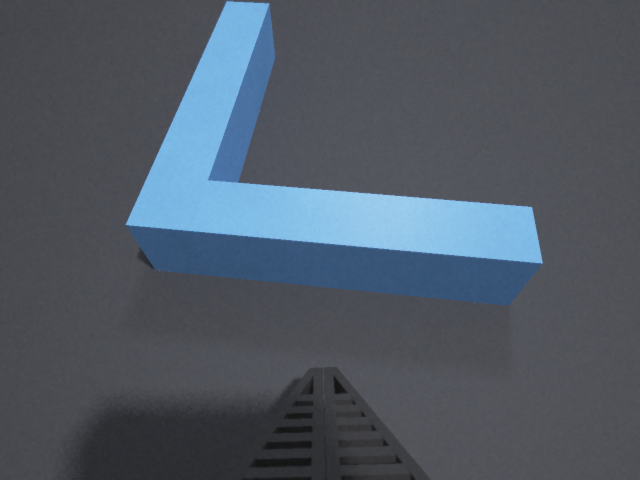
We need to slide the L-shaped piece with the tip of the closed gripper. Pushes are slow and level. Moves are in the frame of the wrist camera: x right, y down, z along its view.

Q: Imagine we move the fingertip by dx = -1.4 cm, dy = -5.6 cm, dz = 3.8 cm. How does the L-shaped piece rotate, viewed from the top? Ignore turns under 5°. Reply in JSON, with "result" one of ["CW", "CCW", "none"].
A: {"result": "none"}

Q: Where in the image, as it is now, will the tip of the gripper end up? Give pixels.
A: (287, 210)

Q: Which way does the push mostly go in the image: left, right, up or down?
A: up

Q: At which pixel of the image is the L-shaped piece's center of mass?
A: (274, 167)

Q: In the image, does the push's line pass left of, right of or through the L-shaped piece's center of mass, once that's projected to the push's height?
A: Through it

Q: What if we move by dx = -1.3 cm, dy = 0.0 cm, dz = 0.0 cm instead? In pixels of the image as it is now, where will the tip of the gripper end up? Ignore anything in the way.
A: (279, 389)

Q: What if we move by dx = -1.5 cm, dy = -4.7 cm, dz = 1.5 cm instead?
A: (277, 234)

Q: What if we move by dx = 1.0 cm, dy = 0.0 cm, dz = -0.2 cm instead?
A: (357, 391)
